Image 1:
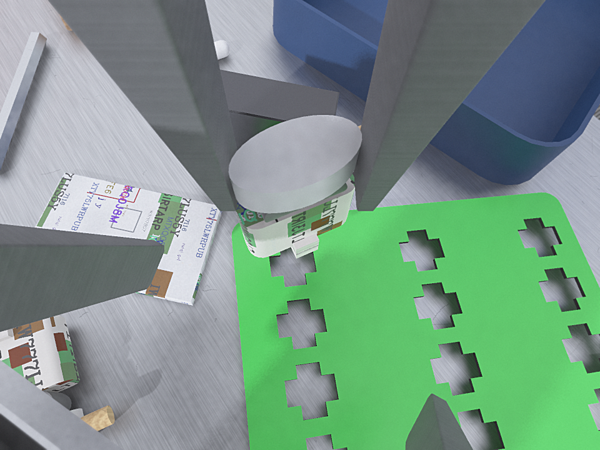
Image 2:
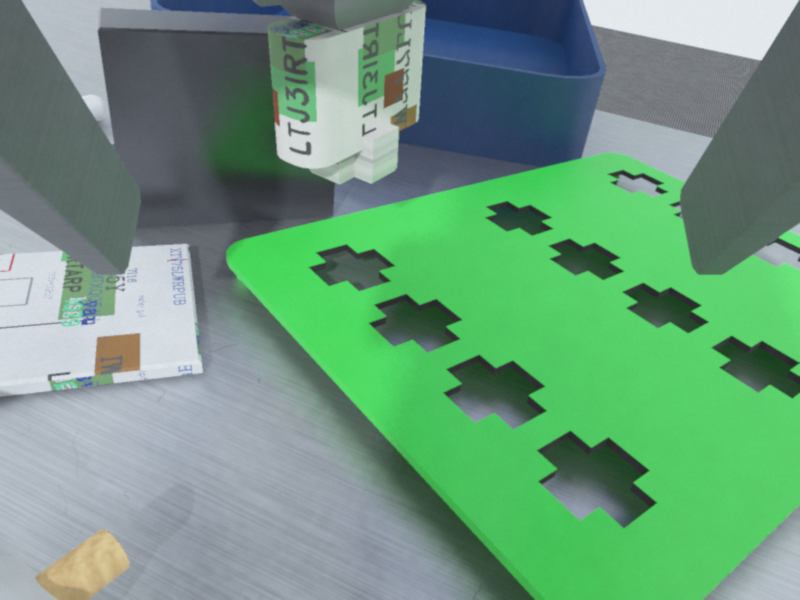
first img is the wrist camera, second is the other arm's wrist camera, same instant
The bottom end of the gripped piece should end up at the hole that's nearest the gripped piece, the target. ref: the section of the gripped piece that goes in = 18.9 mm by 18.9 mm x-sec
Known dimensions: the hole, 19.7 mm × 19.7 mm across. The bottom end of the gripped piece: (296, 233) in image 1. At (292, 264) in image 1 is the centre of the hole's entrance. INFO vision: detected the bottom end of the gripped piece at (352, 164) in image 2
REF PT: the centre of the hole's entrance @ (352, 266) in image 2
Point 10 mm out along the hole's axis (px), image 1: (294, 255)
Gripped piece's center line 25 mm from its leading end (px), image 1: (296, 203)
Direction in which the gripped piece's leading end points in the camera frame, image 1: [0.00, 0.40, 0.92]
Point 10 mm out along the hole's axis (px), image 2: (355, 231)
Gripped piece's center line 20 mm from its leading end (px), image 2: (352, 76)
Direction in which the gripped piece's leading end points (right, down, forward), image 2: [-0.05, 0.78, 0.62]
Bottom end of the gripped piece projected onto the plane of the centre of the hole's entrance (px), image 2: (345, 260)
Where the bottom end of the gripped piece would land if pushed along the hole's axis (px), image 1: (291, 257)
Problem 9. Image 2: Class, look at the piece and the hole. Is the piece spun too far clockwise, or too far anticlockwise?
anticlockwise
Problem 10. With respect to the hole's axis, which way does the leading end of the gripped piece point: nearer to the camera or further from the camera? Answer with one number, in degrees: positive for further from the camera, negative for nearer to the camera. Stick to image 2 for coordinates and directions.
3
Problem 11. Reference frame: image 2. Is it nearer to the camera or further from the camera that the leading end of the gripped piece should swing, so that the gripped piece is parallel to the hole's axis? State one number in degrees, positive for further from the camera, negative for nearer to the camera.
-3
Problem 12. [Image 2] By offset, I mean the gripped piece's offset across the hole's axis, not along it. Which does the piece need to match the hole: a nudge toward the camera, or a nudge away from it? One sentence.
It needs a nudge toward the camera.
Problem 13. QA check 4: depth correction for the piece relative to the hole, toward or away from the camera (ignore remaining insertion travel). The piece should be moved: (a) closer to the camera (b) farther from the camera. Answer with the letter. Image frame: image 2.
a
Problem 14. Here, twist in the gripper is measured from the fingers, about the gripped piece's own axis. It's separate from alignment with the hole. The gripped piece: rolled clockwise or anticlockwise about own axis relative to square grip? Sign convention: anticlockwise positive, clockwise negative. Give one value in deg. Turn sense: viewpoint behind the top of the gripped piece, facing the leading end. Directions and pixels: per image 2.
24
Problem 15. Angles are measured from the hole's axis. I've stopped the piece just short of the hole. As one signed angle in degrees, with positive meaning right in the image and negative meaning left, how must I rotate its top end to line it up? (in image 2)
4°
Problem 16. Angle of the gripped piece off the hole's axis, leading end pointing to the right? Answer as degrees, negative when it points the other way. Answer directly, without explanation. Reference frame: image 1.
5
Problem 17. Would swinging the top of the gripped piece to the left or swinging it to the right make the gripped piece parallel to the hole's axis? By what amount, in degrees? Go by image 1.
5° right
